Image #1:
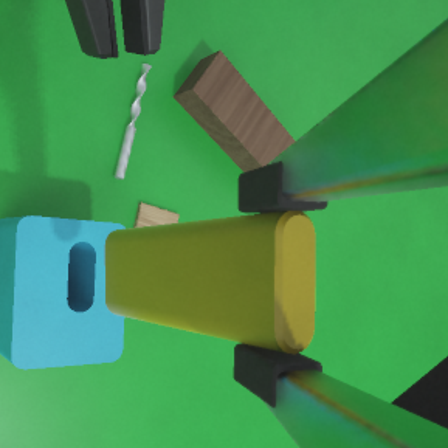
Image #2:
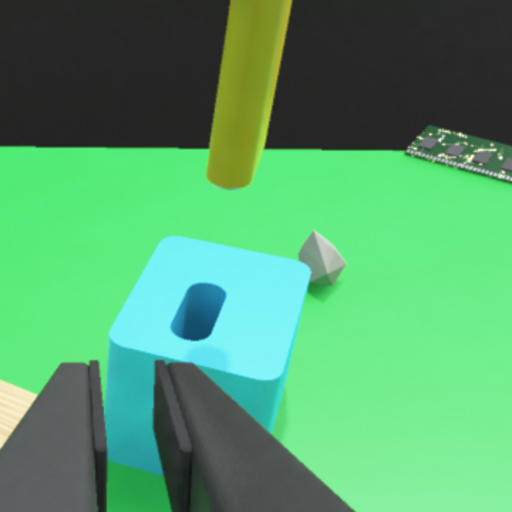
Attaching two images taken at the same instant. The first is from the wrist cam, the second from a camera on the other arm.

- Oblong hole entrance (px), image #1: (81, 277)
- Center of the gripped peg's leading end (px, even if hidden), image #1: (119, 272)
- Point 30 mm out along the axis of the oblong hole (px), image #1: (108, 282)
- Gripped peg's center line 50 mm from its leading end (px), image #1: (187, 276)
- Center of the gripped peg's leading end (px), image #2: (234, 163)
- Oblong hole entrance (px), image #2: (199, 310)
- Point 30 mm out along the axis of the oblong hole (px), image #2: (211, 222)
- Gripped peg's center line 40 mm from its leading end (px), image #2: (261, 6)
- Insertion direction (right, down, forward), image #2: [-0.03, 0.80, 0.61]
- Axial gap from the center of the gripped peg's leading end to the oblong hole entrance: 51.0 mm
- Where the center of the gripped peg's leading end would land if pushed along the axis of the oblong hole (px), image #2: (210, 323)
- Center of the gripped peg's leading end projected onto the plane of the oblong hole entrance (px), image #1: (72, 265)
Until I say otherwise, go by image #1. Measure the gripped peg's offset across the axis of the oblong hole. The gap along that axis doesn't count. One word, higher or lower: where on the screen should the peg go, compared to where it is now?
lower
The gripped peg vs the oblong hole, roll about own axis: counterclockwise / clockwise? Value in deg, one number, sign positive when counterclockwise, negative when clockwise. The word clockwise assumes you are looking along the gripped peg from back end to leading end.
2.2
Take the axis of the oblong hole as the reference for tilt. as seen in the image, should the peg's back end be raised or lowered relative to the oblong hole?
it should be lowered.
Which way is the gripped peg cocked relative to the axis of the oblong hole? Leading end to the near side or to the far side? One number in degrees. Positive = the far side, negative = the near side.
1.3
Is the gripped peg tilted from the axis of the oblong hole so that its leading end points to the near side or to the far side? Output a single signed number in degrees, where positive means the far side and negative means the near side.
1.3
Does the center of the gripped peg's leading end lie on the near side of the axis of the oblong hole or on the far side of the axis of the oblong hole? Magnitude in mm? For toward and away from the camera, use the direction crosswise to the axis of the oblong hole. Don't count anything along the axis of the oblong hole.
Near side, 5.3 mm
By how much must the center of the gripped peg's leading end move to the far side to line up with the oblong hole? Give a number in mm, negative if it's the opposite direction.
5.3
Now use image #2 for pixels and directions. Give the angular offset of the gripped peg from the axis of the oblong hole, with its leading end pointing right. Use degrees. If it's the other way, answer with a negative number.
-0.7
